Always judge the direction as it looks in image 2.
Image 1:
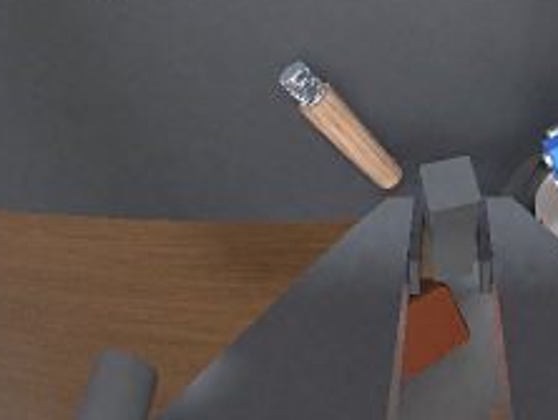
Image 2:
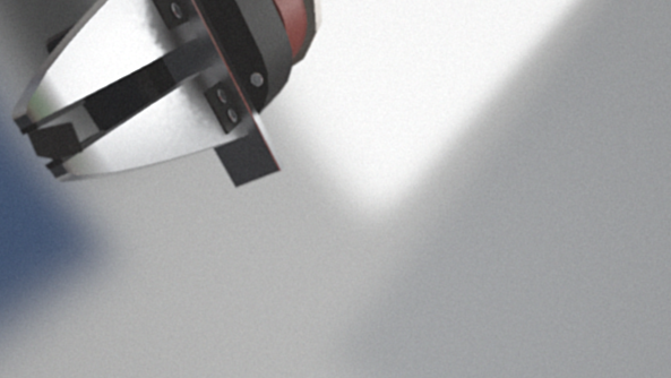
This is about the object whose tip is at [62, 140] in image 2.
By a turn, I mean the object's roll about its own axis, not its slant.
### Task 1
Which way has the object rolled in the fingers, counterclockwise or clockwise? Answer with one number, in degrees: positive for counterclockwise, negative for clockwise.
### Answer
-14
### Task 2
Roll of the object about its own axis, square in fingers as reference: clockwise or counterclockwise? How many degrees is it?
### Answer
14° clockwise
